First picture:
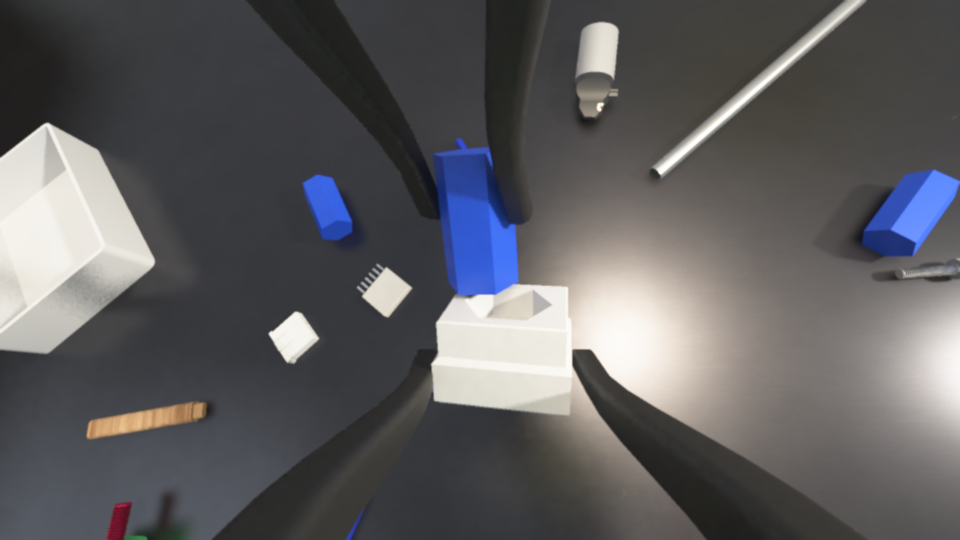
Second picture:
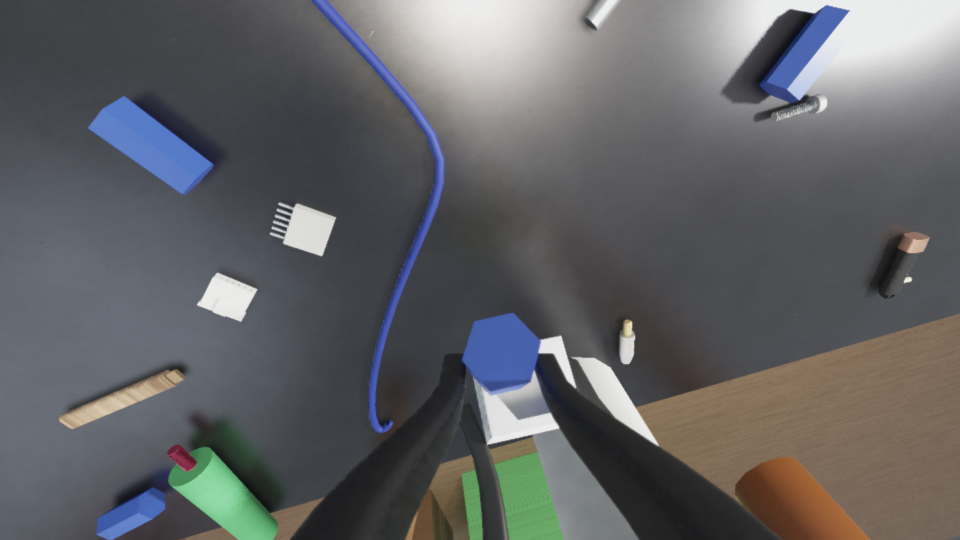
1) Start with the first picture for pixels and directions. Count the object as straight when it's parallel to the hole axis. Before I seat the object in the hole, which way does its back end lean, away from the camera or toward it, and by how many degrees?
Toward the camera, by 3 degrees.
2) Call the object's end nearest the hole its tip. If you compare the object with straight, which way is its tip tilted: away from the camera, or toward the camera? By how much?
Away from the camera, 3 degrees
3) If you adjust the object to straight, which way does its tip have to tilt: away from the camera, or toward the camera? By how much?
Toward the camera, 3 degrees
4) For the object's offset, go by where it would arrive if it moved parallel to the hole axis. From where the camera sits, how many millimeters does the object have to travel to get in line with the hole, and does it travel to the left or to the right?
7.0 mm, to the right
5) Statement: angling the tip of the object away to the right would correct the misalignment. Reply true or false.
false
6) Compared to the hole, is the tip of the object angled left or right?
Right.
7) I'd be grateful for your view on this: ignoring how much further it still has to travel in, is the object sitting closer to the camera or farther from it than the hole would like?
farther
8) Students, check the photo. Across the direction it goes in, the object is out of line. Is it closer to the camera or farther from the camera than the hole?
Farther
